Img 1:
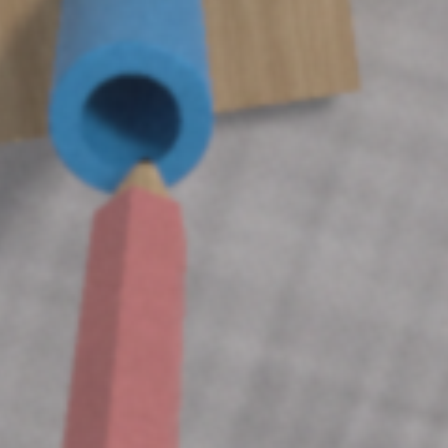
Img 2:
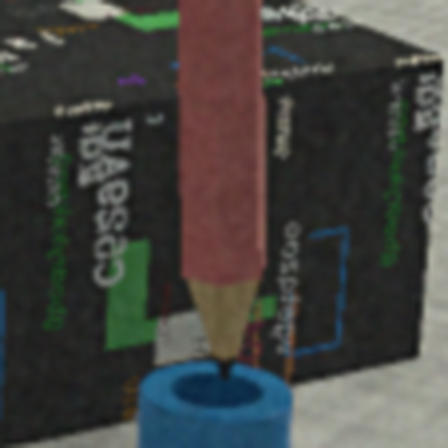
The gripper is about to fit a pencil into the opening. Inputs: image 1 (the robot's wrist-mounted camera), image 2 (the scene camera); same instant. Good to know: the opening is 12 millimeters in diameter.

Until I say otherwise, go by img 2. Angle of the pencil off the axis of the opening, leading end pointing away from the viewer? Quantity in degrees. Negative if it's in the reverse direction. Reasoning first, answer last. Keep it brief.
If it were straight, the pencil would be seen about 68° from end-on
It's seen about 63° from end-on
Its tail end leans 68 - 63 = 5° toward the viewer, so its leading end points away from the viewer
=> +5

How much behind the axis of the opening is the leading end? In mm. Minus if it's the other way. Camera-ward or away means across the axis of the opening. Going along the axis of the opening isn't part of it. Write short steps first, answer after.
Img 2: leading end at [225, 379], opening at [216, 390]
Img 1: leading end at [146, 160], opening at [131, 121]
Let g be the gap along the axis, d the offset away from img 2's camera, and s the offset to the right in img 2
s ≈ 1.0 mm
In img 2 it looks 1.4 mm out along the axis: 0.93 g + 0.38 d = 1.4
In img 1 it looks 4.5 mm out along the axis: 0.37 g - 0.91 d - 0.2 s = 4.5
Solving: g = 3.1 mm, d = -3.9 mm
=> -3.9

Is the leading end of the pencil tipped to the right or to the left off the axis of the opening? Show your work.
Leading end at [225, 379]
30 mm back along its center line: [222, 155]
If it were straight, that would be at [239, 147]
The difference has a component of 17.0 px to the left
At about 8.35 px/mm, that's 17.0 / 8.35 = 2.0 mm
Its tail end leans asin(2.0 / 30) = 4° that way, so its leading end points to the right
=> Right
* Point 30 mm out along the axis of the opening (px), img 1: [130, 231]
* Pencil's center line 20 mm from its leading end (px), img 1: [137, 253]
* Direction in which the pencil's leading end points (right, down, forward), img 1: [0.02, -0.32, 0.95]
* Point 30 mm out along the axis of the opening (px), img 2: [230, 161]
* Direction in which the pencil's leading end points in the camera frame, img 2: [0.02, 0.93, 0.38]
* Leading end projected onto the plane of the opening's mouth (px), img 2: [223, 402]
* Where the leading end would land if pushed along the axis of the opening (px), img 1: [145, 149]

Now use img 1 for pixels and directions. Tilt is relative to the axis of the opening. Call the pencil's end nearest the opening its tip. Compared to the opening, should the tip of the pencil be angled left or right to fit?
Left.

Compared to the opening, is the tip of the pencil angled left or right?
Right.

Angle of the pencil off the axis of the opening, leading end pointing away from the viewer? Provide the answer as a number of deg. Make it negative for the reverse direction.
-6
